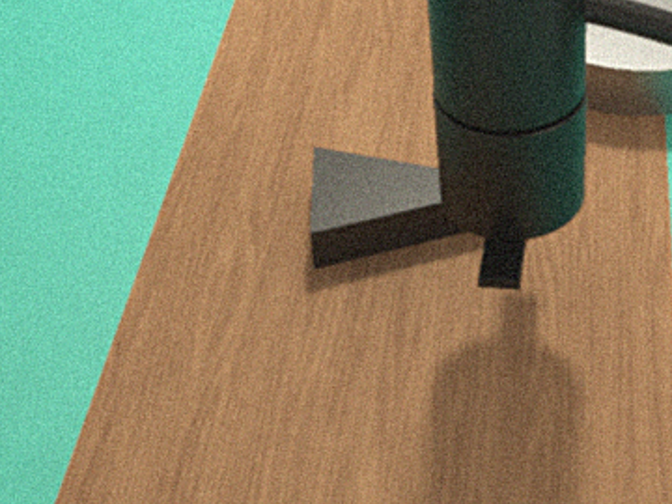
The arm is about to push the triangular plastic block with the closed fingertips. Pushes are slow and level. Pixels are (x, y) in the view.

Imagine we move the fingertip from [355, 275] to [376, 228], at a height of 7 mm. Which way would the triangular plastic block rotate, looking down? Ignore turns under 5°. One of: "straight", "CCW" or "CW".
CW
